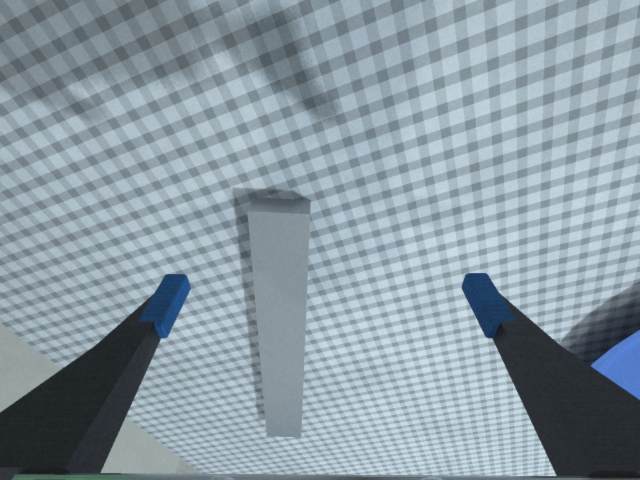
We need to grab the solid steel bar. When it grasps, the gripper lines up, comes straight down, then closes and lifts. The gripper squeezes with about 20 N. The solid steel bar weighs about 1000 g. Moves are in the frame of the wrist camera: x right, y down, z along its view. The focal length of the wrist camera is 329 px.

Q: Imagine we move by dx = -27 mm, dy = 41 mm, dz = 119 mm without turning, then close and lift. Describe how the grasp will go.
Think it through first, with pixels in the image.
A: Open fingertips: [217, 318] and [351, 318]
Their height above the table: 8 mm
Way in: clear.
The fingers overlap it by 8 mm from their tips.
Width at the pads: 33 mm
Once gripped, the pads press on it about 5° from head-on.
Weight: about 1000 g
Center of mass: [283, 348], 33 mm horizontally from the middle of where it's gripped
That's more twist than the pads can resist.
Answer: It swings in the fingers, since they grip too far from its center of mass.

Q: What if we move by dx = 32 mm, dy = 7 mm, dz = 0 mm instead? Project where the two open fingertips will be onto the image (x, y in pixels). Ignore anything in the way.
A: [280, 300] and [554, 300]

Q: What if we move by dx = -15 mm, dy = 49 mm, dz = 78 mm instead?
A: [216, 347] and [379, 347]

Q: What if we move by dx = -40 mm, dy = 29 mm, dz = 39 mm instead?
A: [138, 332] and [340, 332]

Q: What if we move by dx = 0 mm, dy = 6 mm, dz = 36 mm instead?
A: [220, 285] and [428, 284]

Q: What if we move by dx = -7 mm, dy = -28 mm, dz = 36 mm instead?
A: [204, 209] and [412, 208]

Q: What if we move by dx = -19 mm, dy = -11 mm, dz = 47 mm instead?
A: [188, 246] and [382, 245]

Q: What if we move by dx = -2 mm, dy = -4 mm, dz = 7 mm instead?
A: [192, 268] and [450, 267]

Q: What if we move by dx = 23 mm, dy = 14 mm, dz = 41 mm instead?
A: [272, 300] and [474, 300]
